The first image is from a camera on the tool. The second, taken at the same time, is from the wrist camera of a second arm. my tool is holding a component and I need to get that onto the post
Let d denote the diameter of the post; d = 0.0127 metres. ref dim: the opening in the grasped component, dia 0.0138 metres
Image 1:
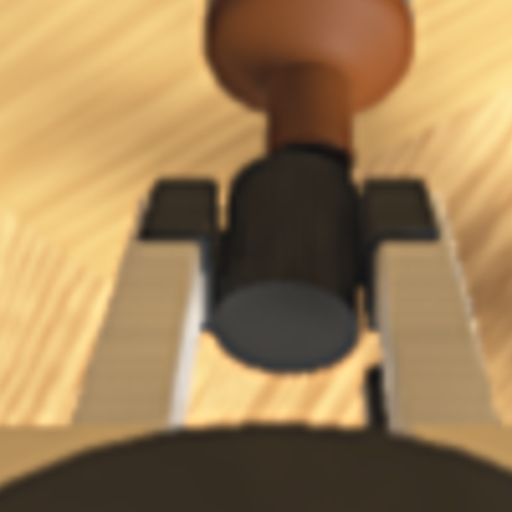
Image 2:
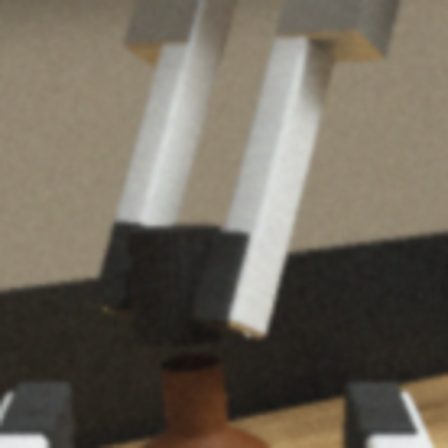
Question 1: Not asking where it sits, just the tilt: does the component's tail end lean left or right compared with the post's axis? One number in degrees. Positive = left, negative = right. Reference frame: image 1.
2.6
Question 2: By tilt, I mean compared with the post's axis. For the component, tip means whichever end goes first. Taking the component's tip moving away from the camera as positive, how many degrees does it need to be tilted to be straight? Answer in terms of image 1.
-6.8°
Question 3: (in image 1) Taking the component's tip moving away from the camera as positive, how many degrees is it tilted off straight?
6.8°
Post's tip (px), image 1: [309, 166]
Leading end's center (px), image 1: [294, 200]
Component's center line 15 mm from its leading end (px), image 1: [288, 284]
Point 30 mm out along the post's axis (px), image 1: [310, 356]
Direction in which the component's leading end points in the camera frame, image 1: [0.04, -0.67, 0.74]
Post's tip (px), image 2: [191, 362]
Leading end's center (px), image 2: [179, 337]
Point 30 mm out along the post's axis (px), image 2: [178, 219]
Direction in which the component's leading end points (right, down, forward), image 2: [0.04, 0.98, 0.18]
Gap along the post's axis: 5.2 mm
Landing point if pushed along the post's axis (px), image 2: [181, 361]
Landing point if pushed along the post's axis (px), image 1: [294, 170]
